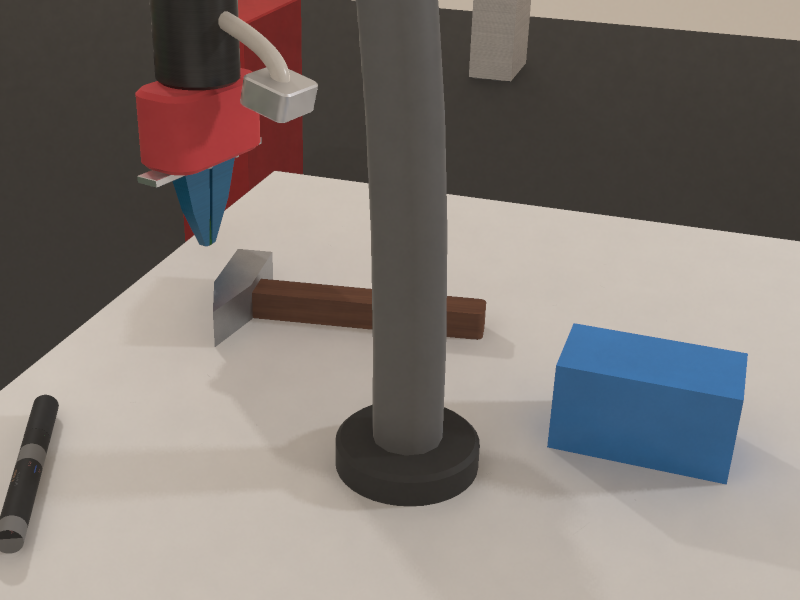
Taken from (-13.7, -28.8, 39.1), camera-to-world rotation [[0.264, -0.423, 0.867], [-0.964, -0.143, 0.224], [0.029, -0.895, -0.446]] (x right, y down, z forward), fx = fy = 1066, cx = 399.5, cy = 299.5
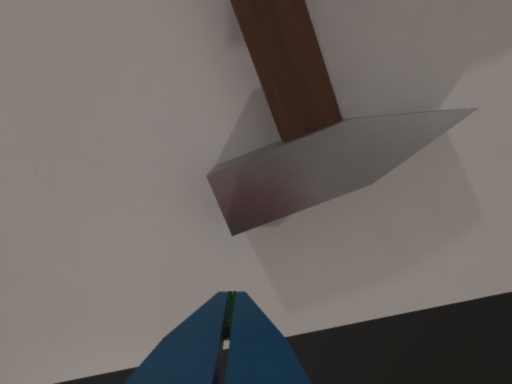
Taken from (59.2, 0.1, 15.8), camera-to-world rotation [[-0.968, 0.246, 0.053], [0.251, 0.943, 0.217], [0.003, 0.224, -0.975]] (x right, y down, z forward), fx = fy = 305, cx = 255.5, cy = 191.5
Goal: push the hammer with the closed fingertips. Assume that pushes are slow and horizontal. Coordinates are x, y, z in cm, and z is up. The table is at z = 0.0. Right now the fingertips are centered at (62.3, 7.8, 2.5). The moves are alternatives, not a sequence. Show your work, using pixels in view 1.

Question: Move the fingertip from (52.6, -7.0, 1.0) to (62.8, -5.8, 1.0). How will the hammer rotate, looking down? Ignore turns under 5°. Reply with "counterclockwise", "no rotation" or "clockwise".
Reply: Center of mass: (252, 291)
Path: (337, 338) to (362, 280)
Looking along the push, its line passes 8.1 cm right of the center of mass.
Pushing on the right turns it counterclockwise.
Answer: counterclockwise

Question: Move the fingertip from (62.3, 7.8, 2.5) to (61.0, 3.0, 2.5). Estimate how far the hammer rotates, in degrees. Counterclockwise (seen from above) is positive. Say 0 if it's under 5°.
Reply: Center of mass: (252, 291)
Path: (207, 244) to (254, 258)
Looking along the push, its line passes 3.4 cm left of the center of mass.
Pushing on the left turns it clockwise.
Answer: -13
